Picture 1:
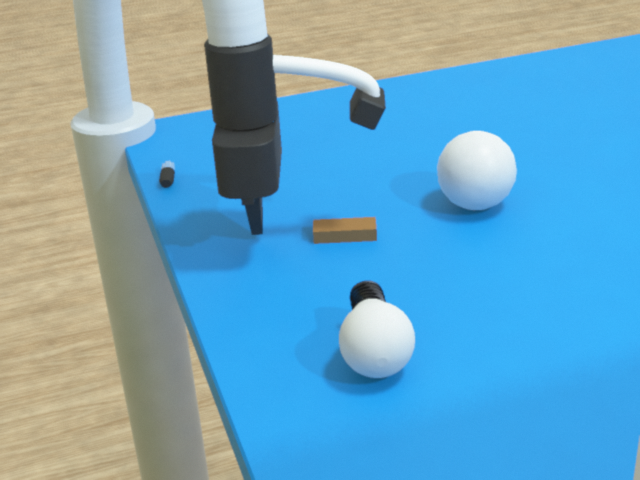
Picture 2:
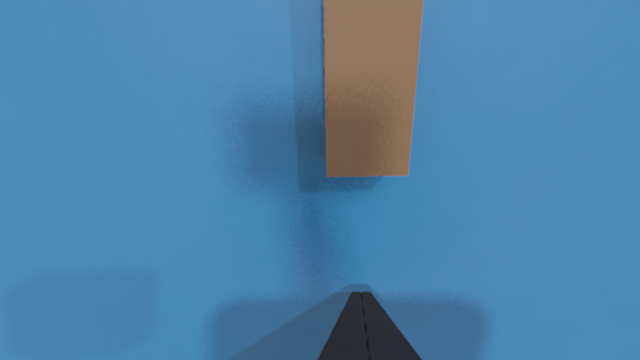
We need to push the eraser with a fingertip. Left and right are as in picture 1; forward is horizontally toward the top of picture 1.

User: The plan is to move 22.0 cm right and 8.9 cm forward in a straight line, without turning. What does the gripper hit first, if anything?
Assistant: The ball
